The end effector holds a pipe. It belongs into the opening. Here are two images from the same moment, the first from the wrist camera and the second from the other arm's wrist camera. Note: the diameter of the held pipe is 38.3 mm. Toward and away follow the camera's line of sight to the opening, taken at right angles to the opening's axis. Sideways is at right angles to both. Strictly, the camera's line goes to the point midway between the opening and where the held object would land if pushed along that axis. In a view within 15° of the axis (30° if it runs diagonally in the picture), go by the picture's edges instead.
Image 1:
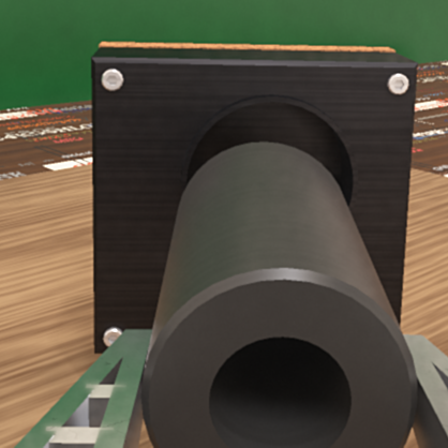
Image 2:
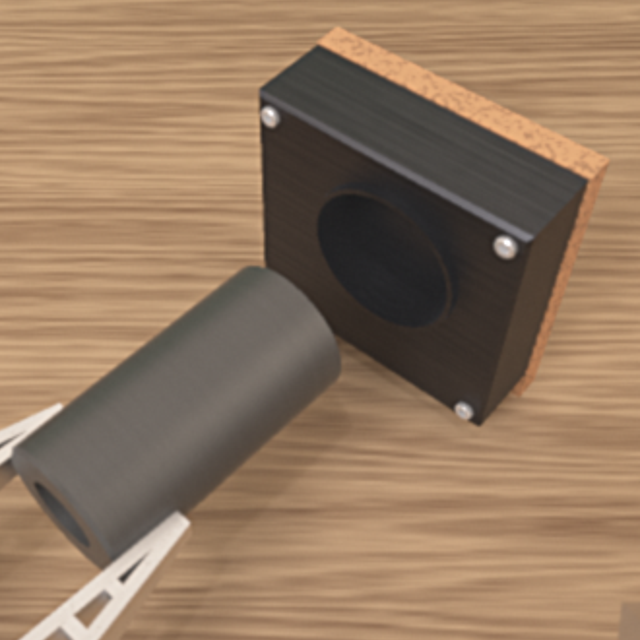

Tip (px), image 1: [262, 225]
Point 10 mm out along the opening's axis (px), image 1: [274, 195]
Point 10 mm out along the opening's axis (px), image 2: [357, 284]
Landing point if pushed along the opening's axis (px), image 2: [364, 254]
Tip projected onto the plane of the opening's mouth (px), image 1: [250, 185]
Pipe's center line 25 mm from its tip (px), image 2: [217, 385]
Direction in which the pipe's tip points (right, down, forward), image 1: [-0.01, -0.21, 0.98]
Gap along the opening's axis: 33 mm
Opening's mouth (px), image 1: [270, 184]
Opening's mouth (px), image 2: [379, 262]

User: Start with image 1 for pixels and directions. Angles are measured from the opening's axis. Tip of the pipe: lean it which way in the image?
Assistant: Left

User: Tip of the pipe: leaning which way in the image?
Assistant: Right
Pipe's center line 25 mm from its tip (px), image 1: [266, 267]
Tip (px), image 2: [286, 327]

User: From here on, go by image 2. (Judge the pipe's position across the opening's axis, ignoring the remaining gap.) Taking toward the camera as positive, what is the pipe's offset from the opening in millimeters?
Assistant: -3 mm

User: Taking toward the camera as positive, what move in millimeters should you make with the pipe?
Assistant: 3 mm
